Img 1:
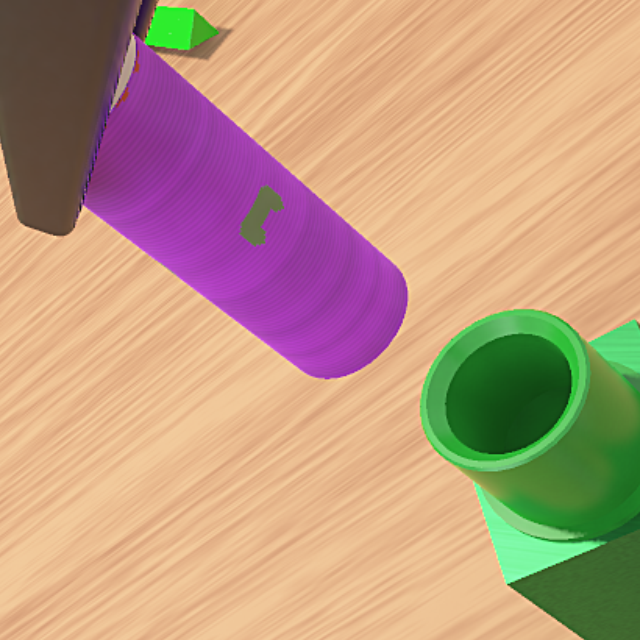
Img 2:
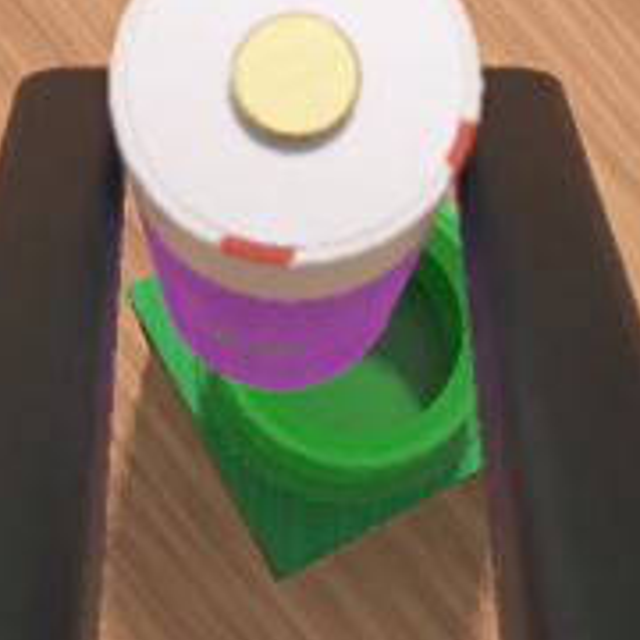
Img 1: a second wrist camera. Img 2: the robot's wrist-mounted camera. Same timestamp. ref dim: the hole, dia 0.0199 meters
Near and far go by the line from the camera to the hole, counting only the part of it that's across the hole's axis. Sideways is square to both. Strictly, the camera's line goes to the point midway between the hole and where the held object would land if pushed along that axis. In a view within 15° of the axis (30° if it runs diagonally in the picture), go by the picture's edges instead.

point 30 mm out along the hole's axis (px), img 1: (384, 287)
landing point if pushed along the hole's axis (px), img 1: (490, 434)
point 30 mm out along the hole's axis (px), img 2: (375, 279)
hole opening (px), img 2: (357, 325)
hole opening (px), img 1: (499, 386)
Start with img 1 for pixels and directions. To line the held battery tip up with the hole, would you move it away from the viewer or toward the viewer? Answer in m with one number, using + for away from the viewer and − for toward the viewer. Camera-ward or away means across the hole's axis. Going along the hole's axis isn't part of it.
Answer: 0.0047
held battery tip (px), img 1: (347, 317)
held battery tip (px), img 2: (278, 271)
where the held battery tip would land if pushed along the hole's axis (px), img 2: (273, 327)
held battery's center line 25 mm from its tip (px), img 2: (283, 216)
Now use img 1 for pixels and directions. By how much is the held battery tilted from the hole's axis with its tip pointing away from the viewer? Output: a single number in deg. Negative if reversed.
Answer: 0
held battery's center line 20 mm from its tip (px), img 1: (252, 240)
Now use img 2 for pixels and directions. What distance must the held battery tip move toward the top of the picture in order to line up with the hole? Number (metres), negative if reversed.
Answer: 0.0002
